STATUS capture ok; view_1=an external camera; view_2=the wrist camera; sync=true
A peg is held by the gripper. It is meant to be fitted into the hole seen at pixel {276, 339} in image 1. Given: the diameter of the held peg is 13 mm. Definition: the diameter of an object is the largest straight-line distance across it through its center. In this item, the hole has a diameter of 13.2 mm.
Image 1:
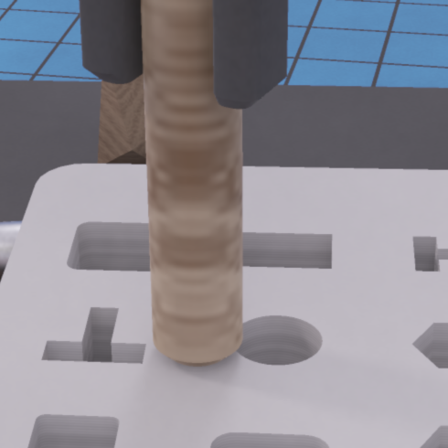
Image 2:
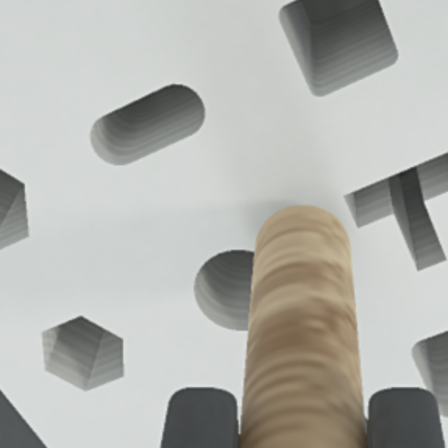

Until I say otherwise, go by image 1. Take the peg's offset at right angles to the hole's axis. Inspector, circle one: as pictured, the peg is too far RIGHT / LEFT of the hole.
Left

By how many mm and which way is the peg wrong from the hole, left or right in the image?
11.4 mm left

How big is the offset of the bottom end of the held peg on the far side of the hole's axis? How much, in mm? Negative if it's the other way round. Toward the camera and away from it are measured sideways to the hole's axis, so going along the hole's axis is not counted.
-2.7

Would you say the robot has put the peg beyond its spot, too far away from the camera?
No
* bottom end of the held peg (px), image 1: (197, 349)
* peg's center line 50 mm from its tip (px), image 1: (191, 24)
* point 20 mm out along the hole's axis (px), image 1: (278, 219)
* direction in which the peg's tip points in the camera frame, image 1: [0.04, 0.86, 0.51]
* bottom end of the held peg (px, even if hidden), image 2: (302, 242)
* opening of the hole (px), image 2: (240, 291)
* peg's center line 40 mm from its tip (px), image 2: (302, 423)
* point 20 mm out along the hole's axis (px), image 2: (232, 372)
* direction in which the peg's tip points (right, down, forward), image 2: [0.00, -0.63, 0.77]
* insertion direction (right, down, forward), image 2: [0.00, -0.63, 0.77]
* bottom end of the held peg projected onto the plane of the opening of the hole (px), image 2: (302, 242)
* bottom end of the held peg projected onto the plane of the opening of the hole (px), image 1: (197, 350)
